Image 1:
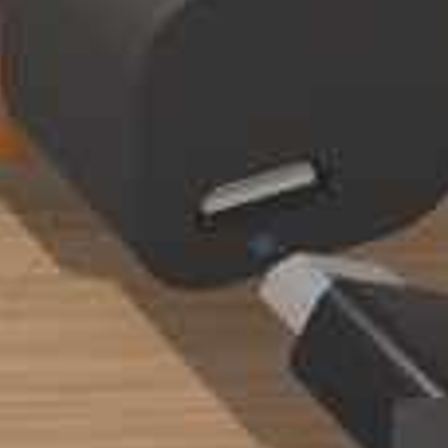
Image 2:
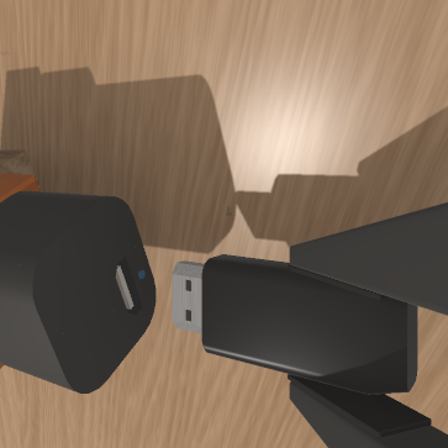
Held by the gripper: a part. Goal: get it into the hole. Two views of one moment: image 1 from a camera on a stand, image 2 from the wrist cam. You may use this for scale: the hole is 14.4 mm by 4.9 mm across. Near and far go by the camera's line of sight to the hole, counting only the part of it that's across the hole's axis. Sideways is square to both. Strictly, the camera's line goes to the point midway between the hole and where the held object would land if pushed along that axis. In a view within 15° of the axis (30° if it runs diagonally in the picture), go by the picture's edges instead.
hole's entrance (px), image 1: (264, 195)
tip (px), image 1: (329, 279)
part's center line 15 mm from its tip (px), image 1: (423, 372)
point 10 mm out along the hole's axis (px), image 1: (321, 251)
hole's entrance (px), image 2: (128, 288)
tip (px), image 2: (177, 294)
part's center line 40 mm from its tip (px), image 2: (373, 332)
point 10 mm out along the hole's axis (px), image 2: (164, 295)
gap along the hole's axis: 12 mm
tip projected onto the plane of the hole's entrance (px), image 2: (132, 286)
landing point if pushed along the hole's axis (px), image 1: (259, 210)
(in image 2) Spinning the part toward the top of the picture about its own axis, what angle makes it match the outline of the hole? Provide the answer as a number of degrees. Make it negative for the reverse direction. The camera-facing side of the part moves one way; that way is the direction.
-26
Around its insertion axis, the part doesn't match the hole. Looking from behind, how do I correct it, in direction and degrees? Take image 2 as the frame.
Counter-clockwise by 26°
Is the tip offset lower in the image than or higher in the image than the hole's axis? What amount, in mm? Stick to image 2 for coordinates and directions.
higher, 1 mm
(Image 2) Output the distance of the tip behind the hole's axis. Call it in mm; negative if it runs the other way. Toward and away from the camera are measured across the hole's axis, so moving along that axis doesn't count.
+1
